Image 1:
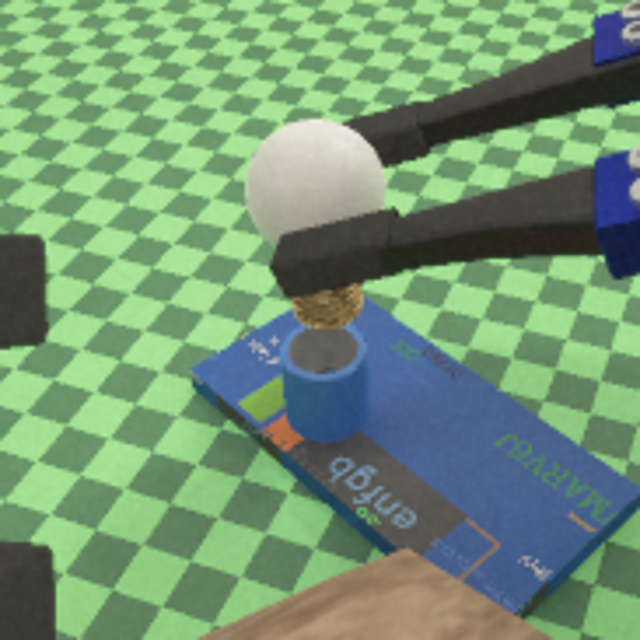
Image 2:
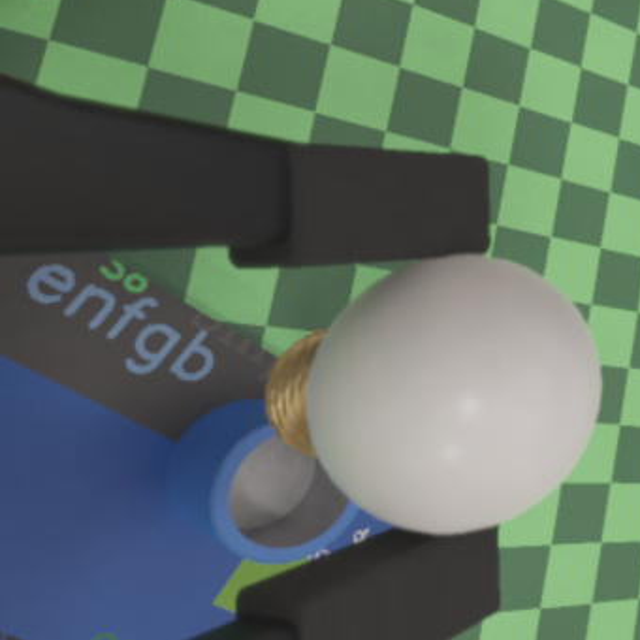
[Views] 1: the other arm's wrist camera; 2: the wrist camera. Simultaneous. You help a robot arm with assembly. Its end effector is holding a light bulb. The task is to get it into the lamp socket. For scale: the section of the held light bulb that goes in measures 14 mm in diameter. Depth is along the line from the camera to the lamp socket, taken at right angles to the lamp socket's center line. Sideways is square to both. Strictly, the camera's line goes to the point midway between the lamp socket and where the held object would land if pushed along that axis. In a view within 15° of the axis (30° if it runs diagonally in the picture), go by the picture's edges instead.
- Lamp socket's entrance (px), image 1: x=323, y=348
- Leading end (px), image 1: x=327, y=305
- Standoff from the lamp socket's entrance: 27.4 mm
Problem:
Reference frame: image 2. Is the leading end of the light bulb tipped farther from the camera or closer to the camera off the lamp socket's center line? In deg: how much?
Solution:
3° farther
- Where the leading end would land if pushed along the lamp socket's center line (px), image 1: x=334, y=404
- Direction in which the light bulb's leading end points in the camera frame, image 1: [0.00, 0.72, 0.69]
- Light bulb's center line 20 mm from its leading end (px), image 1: x=320, y=229
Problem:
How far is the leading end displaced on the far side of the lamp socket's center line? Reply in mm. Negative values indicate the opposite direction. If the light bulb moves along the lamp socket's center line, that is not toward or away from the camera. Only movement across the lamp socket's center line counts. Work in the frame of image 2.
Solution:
-12.5
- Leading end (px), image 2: x=331, y=392
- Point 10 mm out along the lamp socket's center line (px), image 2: x=324, y=501
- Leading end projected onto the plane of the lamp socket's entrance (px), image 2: x=245, y=372
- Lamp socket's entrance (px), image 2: x=294, y=488
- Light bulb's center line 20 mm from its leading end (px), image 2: x=414, y=390
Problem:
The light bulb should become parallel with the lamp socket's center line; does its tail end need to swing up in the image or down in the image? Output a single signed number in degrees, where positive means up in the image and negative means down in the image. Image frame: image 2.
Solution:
-5
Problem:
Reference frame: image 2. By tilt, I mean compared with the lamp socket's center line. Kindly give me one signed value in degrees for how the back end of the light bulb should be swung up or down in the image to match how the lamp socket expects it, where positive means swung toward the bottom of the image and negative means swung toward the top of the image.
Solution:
+5°
